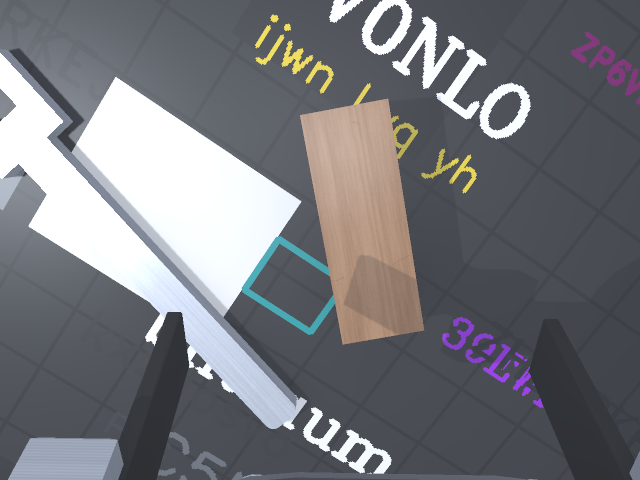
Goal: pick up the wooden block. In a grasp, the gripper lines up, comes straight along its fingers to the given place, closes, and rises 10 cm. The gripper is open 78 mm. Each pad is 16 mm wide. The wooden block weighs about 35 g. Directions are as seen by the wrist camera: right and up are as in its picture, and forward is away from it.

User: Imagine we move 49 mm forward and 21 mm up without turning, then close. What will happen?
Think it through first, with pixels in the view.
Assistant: Open fingertips: (224, 241) and (475, 246)
Their height above the table: 33 mm
Way in: clear.
Between the pads: nothing. They close 2 mm short of it.
Answer: The fingers miss it, and close on air.

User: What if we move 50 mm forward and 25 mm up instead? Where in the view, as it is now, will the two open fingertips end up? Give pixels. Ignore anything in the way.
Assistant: (223, 231) and (474, 236)
